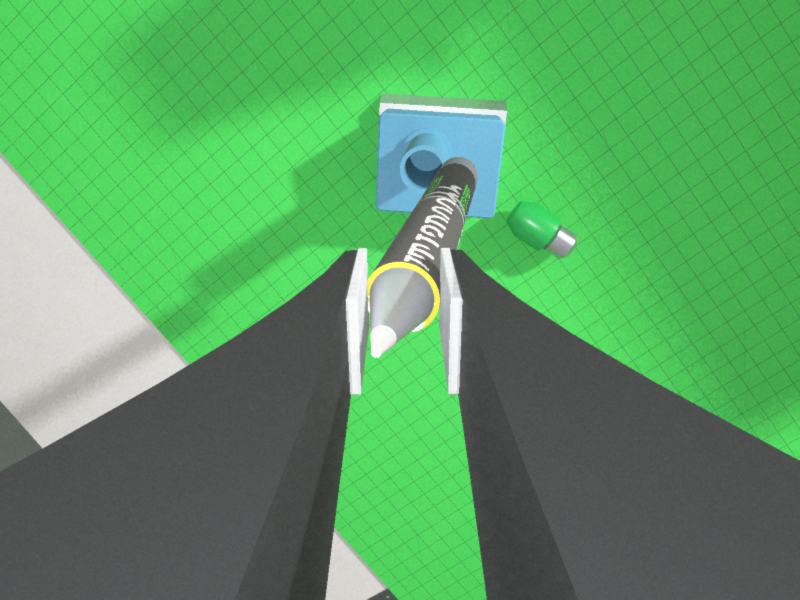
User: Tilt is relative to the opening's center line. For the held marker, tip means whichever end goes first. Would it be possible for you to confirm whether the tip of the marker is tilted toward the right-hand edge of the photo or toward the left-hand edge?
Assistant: It is tilted toward the right-hand edge.
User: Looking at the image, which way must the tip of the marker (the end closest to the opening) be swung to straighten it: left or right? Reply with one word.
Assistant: left
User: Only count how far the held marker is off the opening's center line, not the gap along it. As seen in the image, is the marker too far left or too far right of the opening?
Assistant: Too far right
